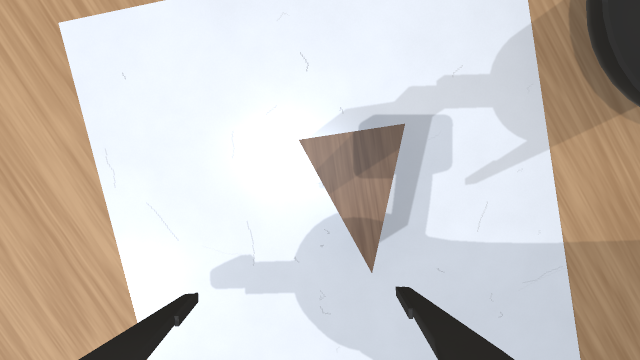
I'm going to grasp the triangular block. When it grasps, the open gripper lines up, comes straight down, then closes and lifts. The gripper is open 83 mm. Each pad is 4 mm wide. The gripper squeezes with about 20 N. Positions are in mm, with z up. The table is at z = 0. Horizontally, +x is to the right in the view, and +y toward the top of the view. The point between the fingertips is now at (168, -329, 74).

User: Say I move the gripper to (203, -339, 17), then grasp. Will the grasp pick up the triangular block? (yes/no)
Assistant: no

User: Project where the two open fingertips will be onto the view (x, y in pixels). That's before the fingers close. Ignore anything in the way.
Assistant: (292, 270) and (431, 266)

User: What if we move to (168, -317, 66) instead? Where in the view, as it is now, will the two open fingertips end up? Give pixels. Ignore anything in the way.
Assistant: (204, 261) and (391, 255)
